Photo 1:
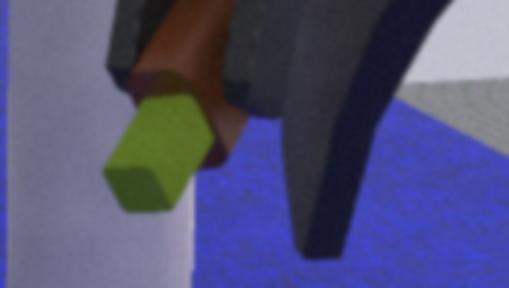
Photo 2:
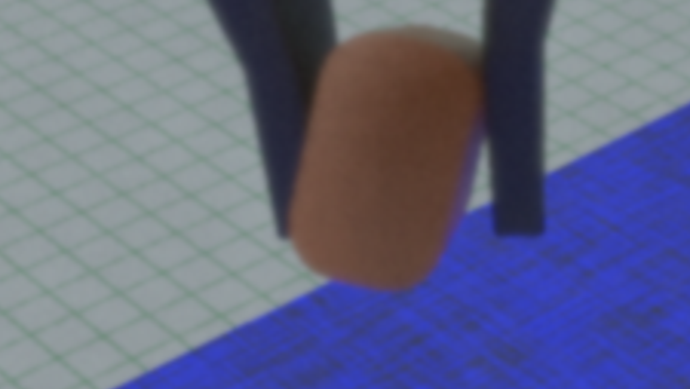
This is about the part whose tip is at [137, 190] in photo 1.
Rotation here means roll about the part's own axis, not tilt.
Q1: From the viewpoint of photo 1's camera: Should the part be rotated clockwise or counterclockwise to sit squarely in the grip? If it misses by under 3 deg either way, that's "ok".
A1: Clockwise
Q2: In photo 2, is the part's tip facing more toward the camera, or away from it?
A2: Away
